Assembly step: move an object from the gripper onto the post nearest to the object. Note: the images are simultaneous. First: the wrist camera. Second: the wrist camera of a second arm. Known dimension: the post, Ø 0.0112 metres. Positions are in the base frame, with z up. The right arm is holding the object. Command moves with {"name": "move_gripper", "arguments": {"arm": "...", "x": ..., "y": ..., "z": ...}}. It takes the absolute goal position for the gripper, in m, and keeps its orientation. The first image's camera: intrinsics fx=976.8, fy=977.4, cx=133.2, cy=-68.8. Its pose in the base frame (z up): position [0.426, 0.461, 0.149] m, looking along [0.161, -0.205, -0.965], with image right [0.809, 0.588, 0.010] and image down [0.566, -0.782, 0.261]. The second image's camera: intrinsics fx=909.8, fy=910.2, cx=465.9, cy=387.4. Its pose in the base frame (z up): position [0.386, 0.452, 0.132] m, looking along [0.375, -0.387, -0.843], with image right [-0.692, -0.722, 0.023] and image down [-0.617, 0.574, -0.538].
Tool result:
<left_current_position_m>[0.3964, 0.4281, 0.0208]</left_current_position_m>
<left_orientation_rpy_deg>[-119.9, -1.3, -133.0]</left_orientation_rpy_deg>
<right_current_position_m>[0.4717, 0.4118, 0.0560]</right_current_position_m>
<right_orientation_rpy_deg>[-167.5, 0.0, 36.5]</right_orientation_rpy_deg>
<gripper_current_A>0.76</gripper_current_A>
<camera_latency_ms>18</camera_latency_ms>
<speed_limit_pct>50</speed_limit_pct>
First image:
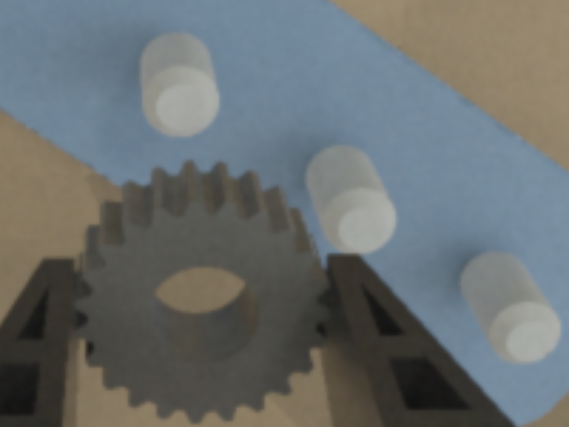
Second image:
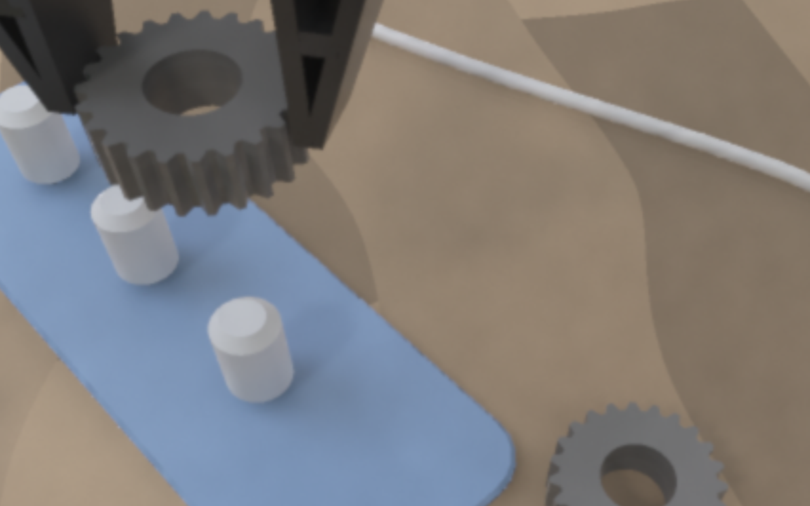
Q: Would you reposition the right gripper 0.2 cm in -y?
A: {"name": "move_gripper", "arguments": {"arm": "right", "x": 0.4717, "y": 0.4098, "z": 0.0560}}

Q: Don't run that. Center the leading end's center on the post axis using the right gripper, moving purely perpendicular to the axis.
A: {"name": "move_gripper", "arguments": {"arm": "right", "x": 0.4688, "y": 0.4157, "z": 0.0560}}
